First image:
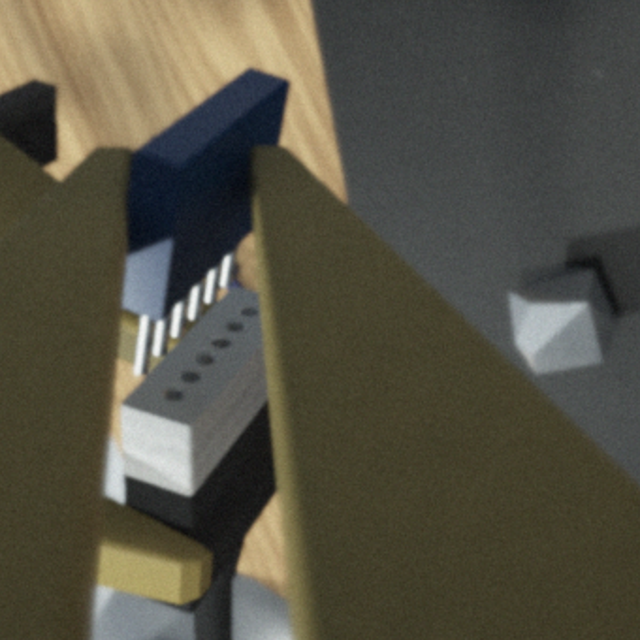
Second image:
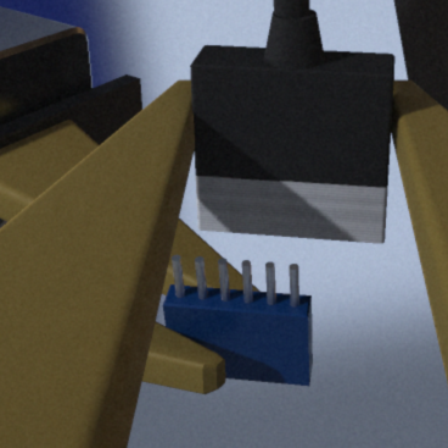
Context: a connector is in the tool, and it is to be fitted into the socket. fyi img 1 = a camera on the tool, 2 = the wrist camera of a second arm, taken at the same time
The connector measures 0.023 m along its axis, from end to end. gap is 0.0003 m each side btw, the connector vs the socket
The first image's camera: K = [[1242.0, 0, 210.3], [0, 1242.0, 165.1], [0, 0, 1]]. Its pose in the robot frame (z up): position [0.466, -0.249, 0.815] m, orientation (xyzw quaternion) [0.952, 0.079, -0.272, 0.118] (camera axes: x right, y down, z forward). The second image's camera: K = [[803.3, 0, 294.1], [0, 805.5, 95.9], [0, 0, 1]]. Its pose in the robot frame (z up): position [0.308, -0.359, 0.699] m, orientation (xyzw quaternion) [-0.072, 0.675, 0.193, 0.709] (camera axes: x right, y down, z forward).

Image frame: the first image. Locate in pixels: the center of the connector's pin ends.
(186, 324)
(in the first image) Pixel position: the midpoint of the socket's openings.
(213, 350)
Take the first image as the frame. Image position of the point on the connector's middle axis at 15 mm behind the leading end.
(206, 188)
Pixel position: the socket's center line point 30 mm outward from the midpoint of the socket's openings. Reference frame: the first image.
(215, 81)
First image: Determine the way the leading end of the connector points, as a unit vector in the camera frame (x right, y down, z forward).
[-0.13, 0.87, 0.47]
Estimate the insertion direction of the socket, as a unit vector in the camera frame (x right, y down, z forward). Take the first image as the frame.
[0.00, 0.91, 0.42]
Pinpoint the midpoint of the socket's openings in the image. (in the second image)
(293, 221)
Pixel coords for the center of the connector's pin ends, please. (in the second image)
(234, 262)
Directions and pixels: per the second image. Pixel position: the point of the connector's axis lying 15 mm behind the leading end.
(240, 335)
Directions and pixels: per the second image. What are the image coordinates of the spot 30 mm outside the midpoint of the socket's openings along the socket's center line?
(292, 390)
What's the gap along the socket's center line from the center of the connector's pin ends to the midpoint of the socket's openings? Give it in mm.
8 mm
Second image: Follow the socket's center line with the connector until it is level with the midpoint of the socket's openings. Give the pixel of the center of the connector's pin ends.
(233, 211)
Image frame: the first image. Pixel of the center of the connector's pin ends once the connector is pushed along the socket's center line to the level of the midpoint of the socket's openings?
(186, 398)
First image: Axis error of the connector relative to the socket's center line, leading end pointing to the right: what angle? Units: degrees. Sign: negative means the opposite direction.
-7
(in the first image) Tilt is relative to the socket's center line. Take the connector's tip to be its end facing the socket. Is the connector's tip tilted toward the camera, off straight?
No.
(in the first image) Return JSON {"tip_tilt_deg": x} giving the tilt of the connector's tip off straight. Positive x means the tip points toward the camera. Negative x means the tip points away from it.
{"tip_tilt_deg": -3}
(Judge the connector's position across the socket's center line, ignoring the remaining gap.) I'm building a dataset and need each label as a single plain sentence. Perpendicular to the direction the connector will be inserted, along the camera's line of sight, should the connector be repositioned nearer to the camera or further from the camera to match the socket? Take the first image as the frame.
It should be repositioned further from the camera.
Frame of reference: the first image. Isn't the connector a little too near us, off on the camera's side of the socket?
Yes
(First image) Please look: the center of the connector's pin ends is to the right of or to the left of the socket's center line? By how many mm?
3 mm left
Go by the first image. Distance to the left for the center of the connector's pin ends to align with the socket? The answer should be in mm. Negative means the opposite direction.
-3
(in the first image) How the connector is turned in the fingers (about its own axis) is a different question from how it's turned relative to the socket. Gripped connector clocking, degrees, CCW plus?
-27°
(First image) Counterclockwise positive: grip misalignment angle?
-27°
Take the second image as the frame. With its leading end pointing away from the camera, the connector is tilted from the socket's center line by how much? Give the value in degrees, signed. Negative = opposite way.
-8
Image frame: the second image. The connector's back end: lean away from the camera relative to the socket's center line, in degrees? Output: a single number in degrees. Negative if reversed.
8
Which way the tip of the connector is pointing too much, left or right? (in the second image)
It points too much to the left.
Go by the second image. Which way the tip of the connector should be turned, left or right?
It should be turned to the right.
